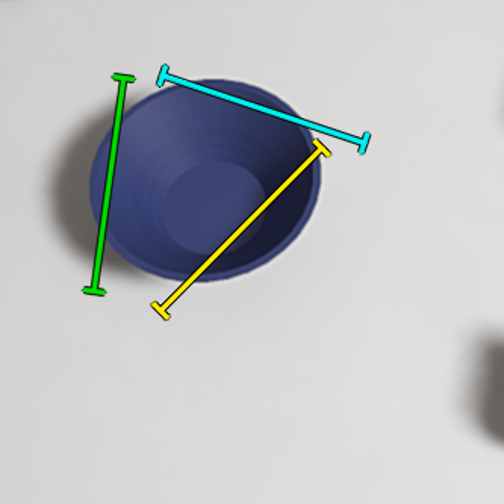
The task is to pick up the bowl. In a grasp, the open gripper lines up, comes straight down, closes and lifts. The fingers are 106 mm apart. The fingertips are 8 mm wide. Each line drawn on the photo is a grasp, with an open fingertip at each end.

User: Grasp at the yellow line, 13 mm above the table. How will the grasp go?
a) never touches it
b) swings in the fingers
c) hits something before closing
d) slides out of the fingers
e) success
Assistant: e
